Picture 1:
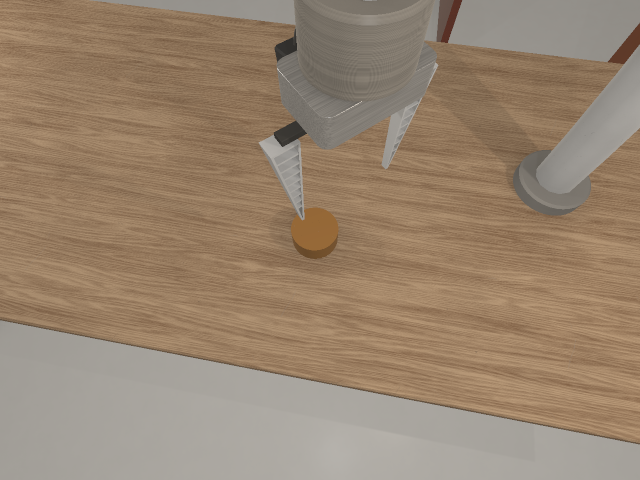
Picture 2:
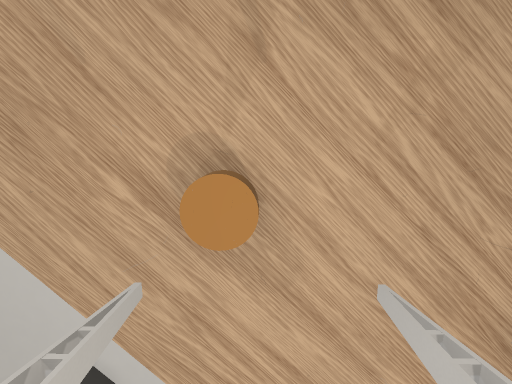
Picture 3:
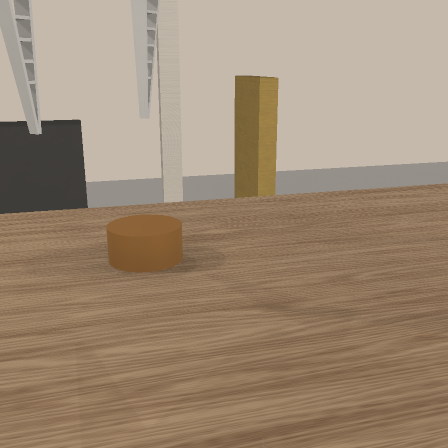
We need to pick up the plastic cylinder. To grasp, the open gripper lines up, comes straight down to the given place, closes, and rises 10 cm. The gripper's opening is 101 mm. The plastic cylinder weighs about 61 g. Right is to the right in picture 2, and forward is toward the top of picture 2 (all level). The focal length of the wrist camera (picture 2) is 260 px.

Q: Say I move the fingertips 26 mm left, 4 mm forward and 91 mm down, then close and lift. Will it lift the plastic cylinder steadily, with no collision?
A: Yes

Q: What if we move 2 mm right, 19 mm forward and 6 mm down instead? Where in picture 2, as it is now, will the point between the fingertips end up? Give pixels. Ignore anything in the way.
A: [263, 244]

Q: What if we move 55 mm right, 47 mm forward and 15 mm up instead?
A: [423, 188]

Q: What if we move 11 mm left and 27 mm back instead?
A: [234, 346]
